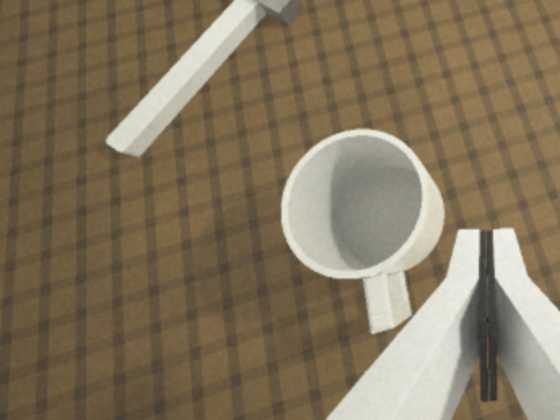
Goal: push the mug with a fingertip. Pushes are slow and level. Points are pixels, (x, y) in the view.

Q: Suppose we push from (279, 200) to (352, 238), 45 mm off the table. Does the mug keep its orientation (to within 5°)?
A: No
